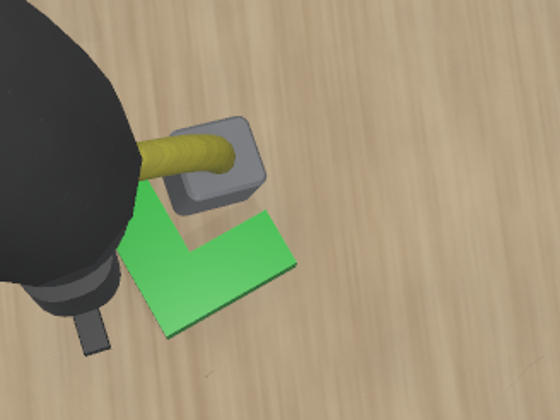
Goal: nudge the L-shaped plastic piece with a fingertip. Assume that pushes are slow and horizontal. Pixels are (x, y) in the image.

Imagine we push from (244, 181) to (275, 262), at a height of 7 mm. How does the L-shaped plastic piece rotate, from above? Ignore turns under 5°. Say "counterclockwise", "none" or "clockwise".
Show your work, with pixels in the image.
In the image, it goes mostly down.
The center of mass is at (182, 253).
The push's line passes right of the center of mass.
Pushing down, right of the center of mass, turns it clockwise.
Answer: clockwise
